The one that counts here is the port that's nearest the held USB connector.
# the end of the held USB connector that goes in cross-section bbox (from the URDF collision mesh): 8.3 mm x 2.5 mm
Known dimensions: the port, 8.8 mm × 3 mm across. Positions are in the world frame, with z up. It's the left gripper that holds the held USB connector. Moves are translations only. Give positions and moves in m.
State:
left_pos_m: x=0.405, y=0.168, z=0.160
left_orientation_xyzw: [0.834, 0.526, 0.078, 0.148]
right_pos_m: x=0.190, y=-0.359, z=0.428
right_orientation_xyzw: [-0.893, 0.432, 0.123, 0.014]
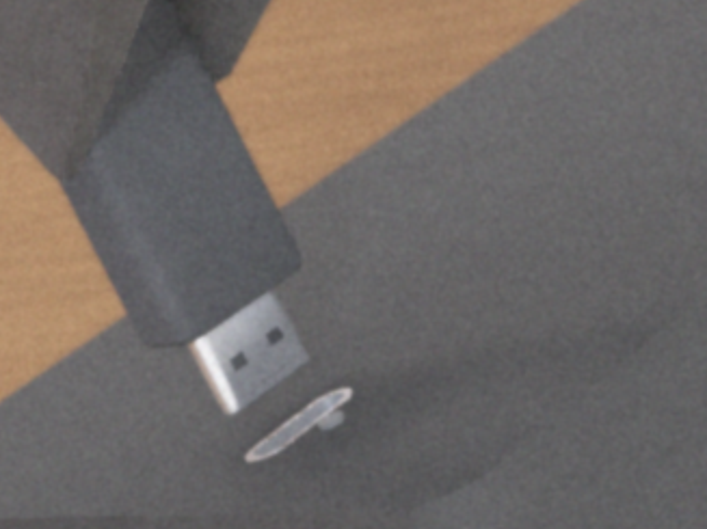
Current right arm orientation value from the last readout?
[-0.893, 0.432, 0.123, 0.014]
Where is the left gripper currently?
x=0.405, y=0.168, z=0.160
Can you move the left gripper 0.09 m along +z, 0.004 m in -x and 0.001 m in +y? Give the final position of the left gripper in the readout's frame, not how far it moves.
x=0.401, y=0.169, z=0.250
